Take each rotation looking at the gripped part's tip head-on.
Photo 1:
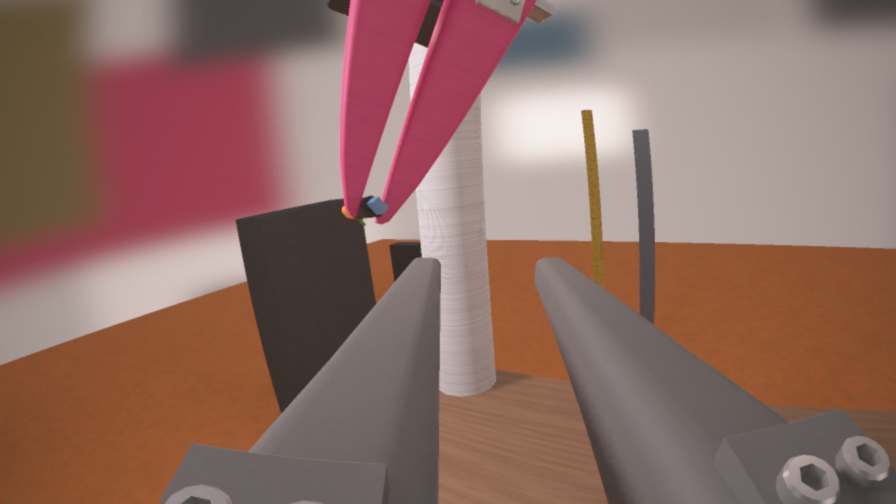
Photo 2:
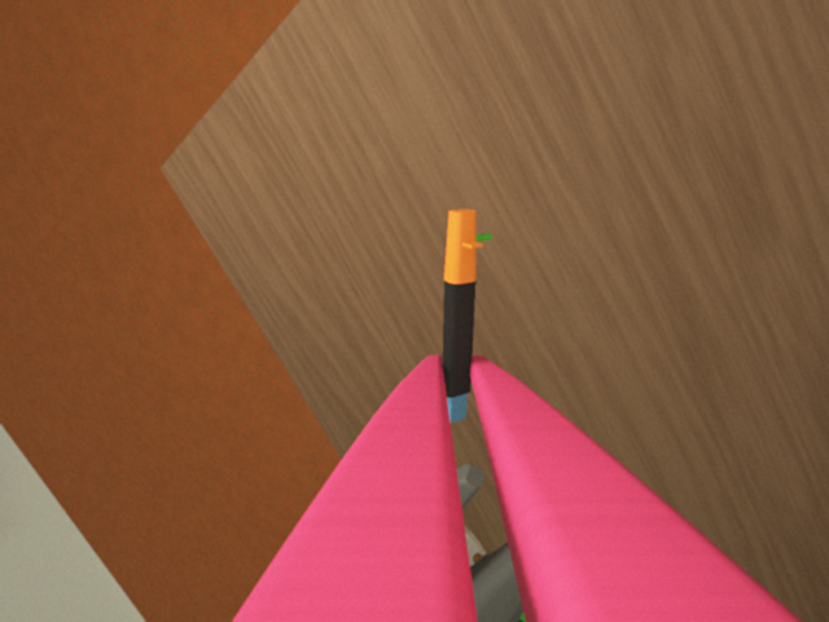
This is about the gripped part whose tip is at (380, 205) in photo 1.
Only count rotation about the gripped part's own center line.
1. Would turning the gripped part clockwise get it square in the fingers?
No
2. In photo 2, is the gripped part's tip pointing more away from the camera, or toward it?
Away
